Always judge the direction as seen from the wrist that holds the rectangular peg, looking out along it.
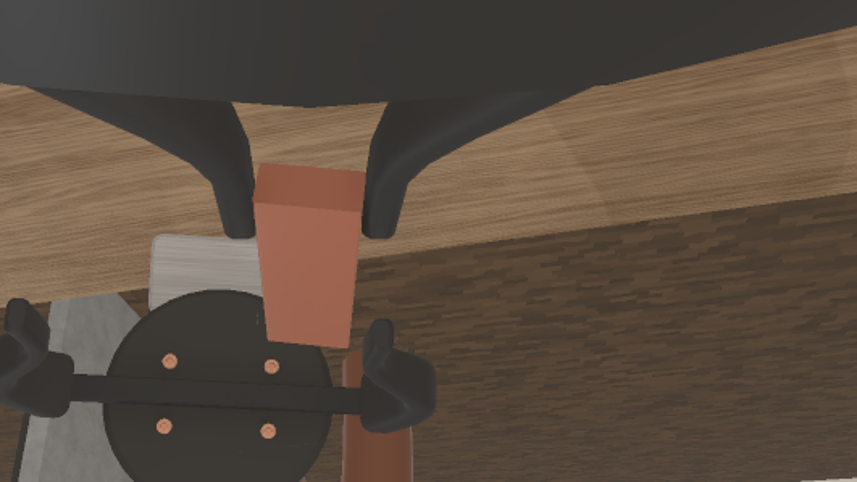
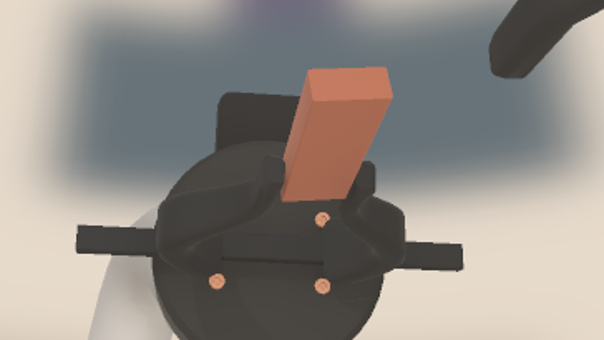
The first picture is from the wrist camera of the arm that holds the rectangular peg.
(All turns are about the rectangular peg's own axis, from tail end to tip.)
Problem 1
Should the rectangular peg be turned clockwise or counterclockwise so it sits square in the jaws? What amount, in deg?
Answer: Counterclockwise, 7 degrees
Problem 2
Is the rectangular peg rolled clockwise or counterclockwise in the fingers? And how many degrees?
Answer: Clockwise, 7 degrees
